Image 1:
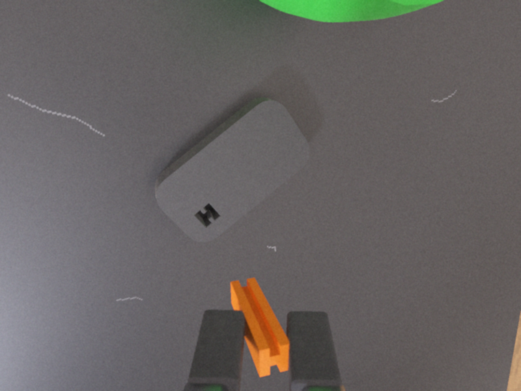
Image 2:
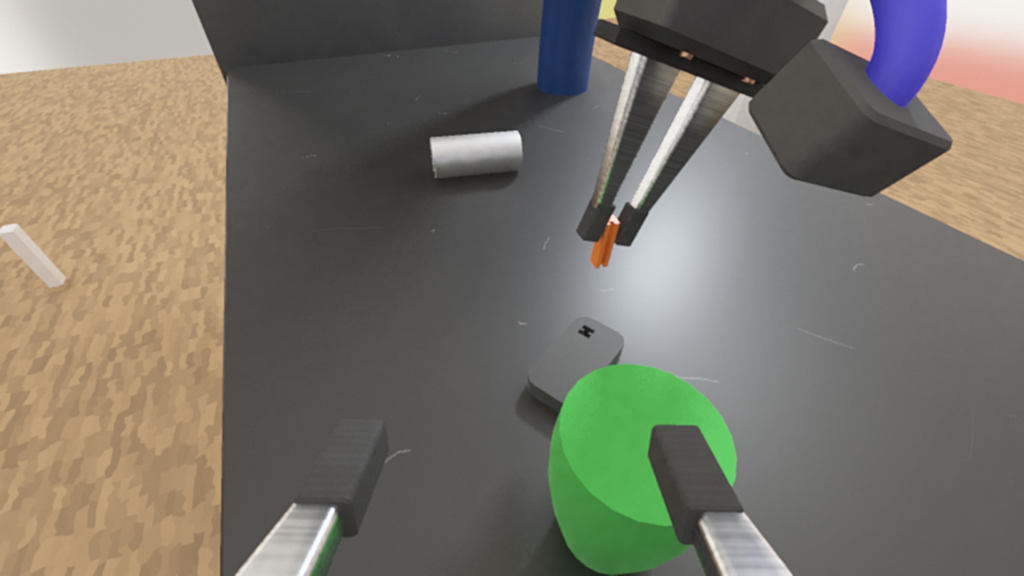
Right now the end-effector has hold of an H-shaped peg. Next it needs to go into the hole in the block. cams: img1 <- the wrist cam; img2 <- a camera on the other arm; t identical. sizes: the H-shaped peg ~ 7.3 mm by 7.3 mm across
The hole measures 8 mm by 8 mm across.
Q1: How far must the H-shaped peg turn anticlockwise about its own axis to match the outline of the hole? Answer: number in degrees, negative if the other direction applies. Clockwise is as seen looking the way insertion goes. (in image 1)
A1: 35
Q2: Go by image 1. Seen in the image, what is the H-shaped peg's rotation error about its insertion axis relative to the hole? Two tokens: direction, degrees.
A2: clockwise 35
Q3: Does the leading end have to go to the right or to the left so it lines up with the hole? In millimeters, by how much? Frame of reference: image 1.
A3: 0.4 mm left
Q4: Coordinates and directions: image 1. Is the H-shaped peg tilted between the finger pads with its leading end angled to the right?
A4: No
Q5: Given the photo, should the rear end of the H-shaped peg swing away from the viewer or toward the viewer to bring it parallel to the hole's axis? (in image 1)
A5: Away
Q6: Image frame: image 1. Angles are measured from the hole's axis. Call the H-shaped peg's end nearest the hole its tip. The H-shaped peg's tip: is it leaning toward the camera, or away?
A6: away
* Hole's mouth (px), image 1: (207, 215)
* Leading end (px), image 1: (243, 290)
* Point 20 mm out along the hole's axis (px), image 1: (217, 236)
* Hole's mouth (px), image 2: (586, 331)
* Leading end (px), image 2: (598, 263)
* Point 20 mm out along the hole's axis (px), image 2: (590, 309)
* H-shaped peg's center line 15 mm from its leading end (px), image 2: (604, 242)
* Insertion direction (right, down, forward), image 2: [-0.02, 0.74, 0.68]
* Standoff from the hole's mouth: 55.6 mm
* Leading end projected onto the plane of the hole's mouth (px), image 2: (585, 331)
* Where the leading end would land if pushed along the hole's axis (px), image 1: (209, 216)
